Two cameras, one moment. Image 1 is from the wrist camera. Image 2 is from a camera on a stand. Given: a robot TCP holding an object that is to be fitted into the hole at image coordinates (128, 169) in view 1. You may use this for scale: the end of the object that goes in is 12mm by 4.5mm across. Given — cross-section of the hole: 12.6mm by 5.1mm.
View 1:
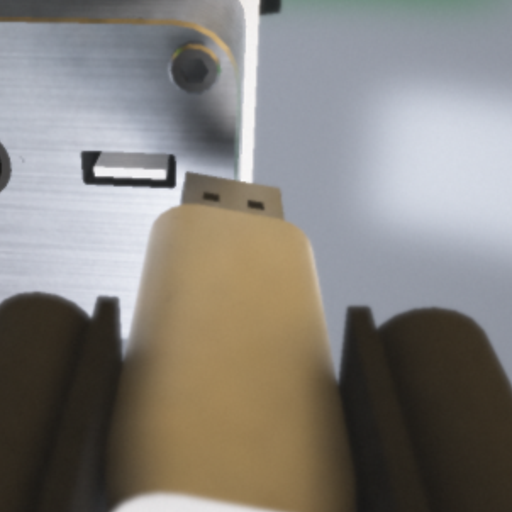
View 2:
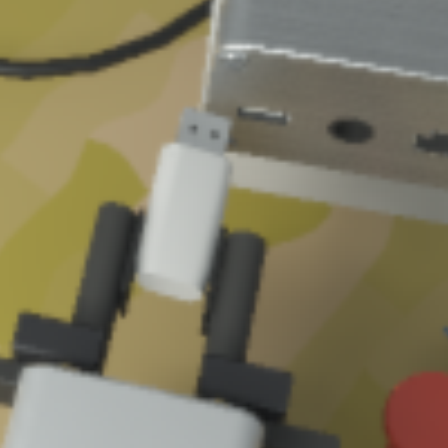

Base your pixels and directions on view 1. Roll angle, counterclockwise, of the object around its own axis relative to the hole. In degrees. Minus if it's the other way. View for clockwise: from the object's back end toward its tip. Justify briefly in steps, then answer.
Across its tip, its midline runs from (182, 185) to (277, 202)
Matched to the hole, that would run from (181, 193) to (278, 195)
So it's rolled about 10° clockwise
=> -10
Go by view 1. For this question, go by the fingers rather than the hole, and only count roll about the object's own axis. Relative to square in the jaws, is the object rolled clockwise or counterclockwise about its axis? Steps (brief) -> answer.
Across its tip, its midline runs from (182, 185) to (277, 202)
Square in the fingers, that would run from (181, 193) to (278, 195)
So it's rolled about 10° clockwise
=> Clockwise
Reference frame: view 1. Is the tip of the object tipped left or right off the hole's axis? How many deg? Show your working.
Tip at (229, 194)
30 mm back along its center line: (229, 359)
If it were straight, that would be at (213, 363)
The difference has a component of 13.7 px right
At about 11.56 px/mm, that's 13.7 / 11.56 = 1.2 mm
Its back end leans asin(1.2 / 30) = 2° that way, so its tip points left
=> Left, 2 degrees
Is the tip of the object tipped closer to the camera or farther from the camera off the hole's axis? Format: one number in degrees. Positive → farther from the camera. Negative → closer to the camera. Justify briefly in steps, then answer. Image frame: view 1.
If it were straight, the object would be seen about 29° from end-on
It's seen about 28° from end-on
Its back end leans 29 - 28 = 1° closer to the camera, so its tip points farther from the camera
=> 1
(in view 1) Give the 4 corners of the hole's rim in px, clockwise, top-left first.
(80, 150), (175, 154), (176, 188), (83, 184)
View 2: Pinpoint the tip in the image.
(206, 116)
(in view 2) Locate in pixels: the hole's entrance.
(262, 115)
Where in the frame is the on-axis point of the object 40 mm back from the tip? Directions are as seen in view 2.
(175, 258)
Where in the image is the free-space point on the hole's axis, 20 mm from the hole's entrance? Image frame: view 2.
(252, 185)
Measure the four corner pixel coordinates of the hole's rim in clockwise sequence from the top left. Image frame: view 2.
(237, 106), (289, 114), (287, 125), (236, 116)
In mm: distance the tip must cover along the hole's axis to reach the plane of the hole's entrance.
3.6 mm
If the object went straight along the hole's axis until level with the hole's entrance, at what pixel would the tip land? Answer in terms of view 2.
(208, 104)
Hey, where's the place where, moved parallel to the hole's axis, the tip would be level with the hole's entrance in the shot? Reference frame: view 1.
(231, 180)
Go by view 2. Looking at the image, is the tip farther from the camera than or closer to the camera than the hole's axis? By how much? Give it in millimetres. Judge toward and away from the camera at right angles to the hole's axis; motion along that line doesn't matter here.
Closer, 1.0 mm
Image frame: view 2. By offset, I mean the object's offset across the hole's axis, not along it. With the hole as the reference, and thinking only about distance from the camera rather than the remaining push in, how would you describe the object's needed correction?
Further from the camera
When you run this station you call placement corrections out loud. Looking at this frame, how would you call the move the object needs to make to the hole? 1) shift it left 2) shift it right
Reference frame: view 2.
2
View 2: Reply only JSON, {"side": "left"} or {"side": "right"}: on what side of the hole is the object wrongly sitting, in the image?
{"side": "left"}
